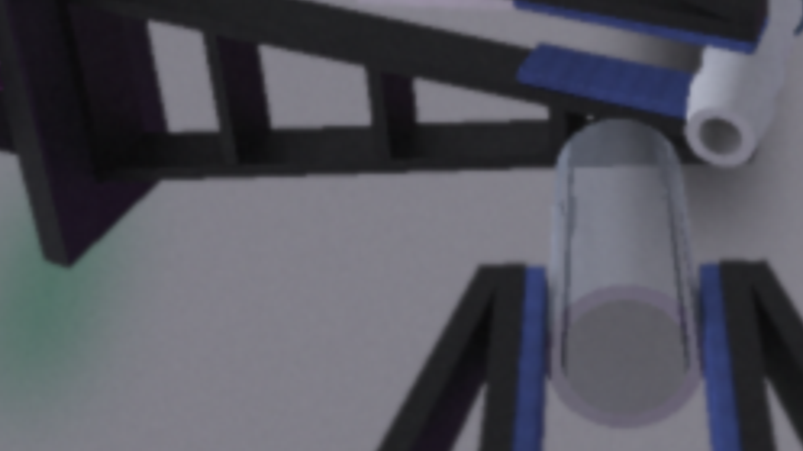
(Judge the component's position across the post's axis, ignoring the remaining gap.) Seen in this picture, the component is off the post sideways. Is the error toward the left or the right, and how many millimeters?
Toward the left, 8 mm

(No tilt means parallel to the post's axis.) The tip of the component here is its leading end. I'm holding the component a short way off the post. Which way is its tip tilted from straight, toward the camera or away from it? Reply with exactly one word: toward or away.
away

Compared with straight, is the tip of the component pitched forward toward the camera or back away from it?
The tip is pitched back away from the camera.

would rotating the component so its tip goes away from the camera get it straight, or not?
no

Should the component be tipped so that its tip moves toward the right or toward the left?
Its tip should move toward the right.

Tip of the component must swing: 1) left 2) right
2
